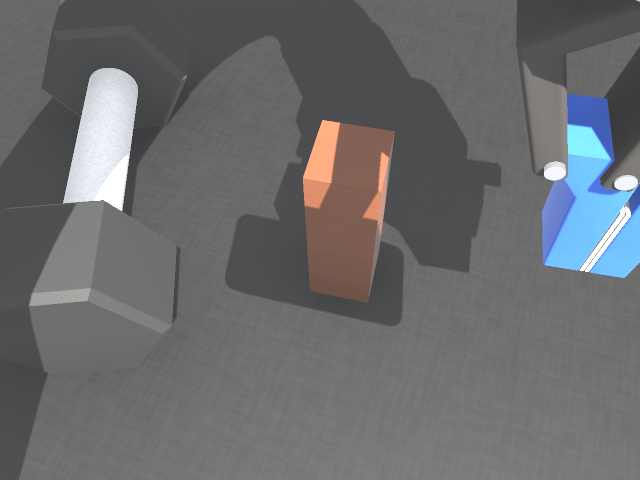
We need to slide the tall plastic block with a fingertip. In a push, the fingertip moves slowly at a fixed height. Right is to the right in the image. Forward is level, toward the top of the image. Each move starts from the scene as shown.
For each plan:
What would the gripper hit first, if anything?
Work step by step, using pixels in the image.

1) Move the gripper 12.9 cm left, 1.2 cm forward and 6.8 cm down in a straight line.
Path of the gripper's tip: [581, 242] to [194, 313]
Height above the table: 8.8 cm to 2.0 cm
After 13.7 cm, a finger hits the dumbbell at [171, 316].
Answer: The dumbbell

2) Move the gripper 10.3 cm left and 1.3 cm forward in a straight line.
Path of the gripper's tip: [581, 242] to [233, 210]
Height above the table: 8.8 cm to 8.8 cm
Nothing is in the way.
Answer: Nothing

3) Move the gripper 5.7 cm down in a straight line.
Path of the gripper's tip: [581, 242] to [524, 327]
Height above the table: 8.8 cm to 3.1 cm
Nothing is in the way.
Answer: Nothing
